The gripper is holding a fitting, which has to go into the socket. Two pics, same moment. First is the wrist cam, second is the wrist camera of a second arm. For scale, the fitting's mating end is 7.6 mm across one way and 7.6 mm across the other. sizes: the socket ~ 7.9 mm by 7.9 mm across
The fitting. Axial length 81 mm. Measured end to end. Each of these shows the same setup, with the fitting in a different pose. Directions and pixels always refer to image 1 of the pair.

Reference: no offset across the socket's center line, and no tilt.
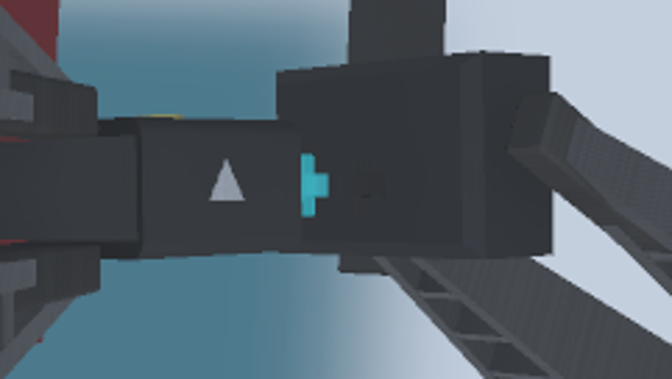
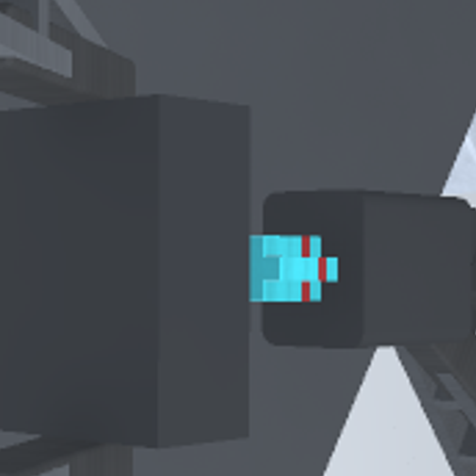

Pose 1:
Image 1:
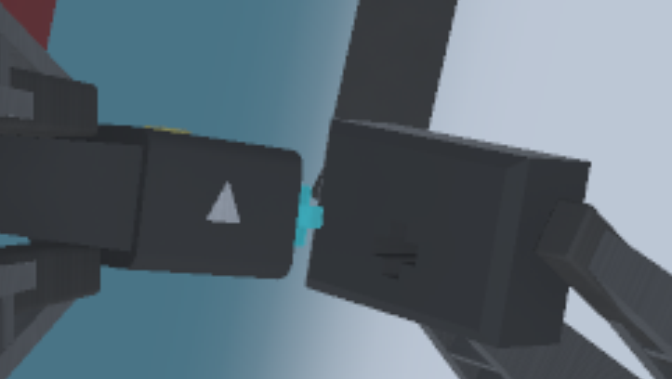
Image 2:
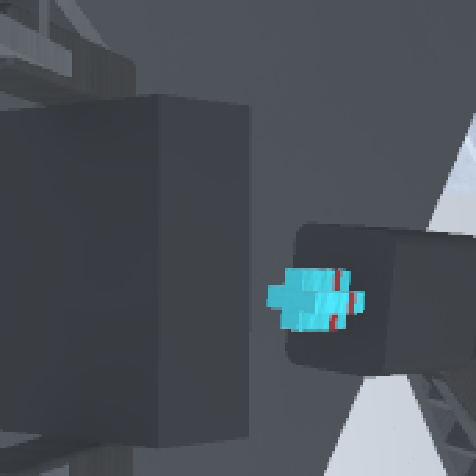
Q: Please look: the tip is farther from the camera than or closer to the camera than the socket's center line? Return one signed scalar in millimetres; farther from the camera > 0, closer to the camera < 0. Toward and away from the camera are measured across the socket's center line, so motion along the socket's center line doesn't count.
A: -5

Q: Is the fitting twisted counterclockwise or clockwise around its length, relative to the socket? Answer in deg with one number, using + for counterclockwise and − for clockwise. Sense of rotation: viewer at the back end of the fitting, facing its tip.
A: +6

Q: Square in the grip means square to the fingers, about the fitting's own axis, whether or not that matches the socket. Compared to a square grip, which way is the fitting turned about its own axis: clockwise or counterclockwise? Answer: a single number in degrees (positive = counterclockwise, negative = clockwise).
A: -5

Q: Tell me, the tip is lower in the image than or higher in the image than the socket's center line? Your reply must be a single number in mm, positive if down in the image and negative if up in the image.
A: -4

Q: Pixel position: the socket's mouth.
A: (394, 249)

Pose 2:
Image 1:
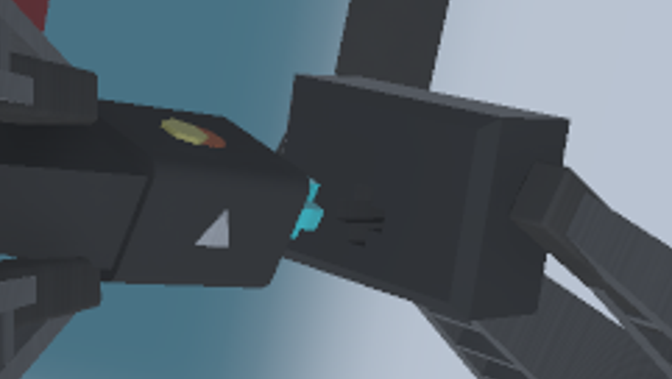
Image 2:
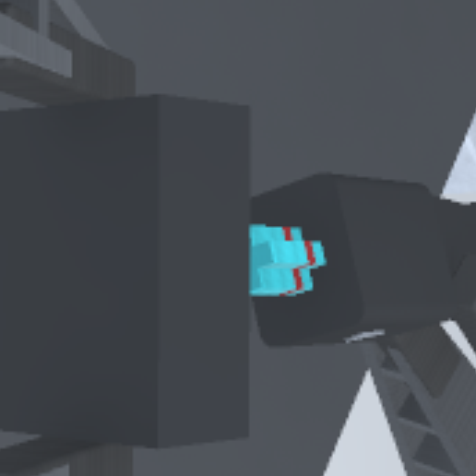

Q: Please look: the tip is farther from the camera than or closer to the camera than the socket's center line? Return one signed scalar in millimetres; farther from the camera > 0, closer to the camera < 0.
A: +1

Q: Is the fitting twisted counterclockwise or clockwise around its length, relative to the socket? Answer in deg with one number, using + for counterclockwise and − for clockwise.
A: -15

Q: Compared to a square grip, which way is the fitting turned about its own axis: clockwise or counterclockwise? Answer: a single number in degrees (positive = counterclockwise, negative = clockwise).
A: -28

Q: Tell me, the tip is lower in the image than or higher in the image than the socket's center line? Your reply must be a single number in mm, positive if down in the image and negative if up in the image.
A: -1

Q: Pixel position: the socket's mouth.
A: (360, 215)

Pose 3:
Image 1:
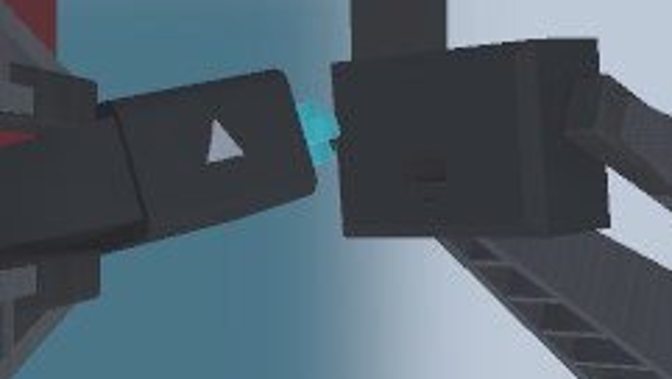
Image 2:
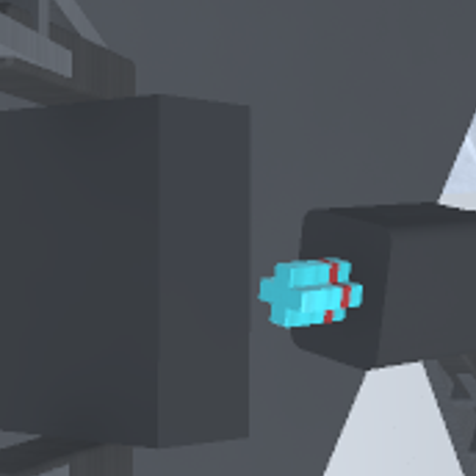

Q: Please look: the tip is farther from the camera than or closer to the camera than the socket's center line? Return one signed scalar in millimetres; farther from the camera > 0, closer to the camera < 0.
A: -4

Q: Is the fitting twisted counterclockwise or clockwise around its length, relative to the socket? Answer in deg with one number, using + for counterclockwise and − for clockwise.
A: +12

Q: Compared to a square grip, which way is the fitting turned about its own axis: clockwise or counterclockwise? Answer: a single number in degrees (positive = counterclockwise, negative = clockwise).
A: +12

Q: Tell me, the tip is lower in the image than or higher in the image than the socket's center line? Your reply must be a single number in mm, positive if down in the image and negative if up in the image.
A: -6

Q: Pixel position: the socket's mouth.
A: (422, 170)

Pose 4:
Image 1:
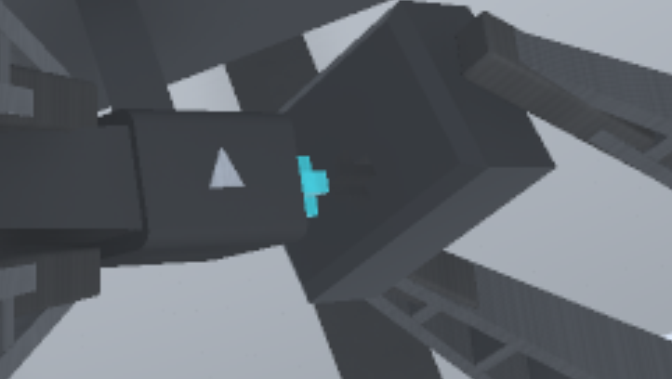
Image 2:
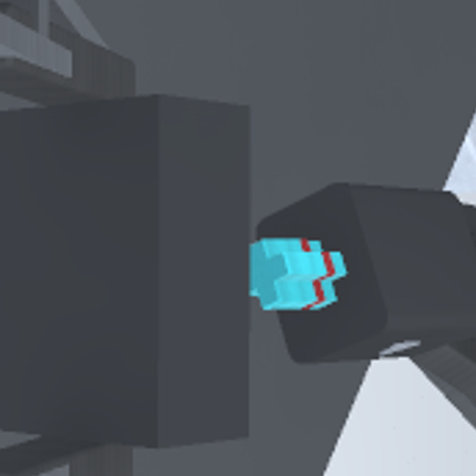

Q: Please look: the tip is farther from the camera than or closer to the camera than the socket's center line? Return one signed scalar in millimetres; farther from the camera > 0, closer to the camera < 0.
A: -1

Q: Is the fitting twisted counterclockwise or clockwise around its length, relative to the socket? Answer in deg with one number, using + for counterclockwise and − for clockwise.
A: -20

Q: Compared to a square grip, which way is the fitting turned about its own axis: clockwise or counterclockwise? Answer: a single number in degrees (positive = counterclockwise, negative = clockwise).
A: +10

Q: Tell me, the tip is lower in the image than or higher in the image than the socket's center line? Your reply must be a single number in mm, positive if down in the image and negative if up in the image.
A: +1

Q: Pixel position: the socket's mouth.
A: (351, 179)

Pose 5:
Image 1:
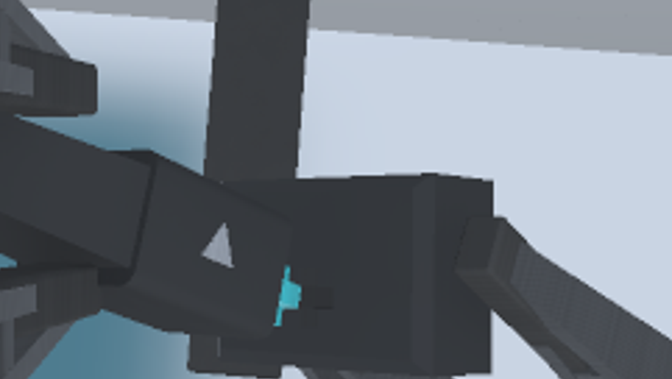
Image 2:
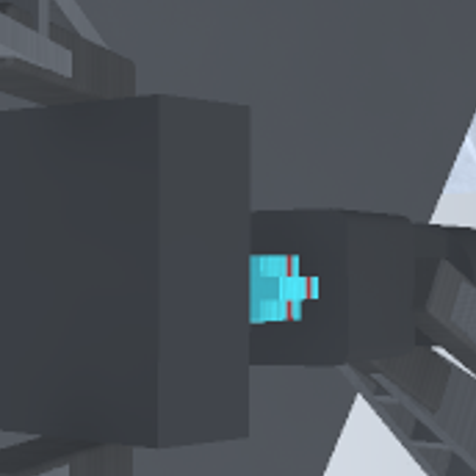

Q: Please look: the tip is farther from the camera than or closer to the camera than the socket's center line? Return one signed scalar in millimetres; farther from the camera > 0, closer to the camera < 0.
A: -2

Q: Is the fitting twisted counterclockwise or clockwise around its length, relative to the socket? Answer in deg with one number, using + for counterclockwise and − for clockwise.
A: -1

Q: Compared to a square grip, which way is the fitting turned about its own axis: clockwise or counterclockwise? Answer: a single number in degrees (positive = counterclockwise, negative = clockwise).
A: 0

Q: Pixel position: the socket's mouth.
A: (309, 297)
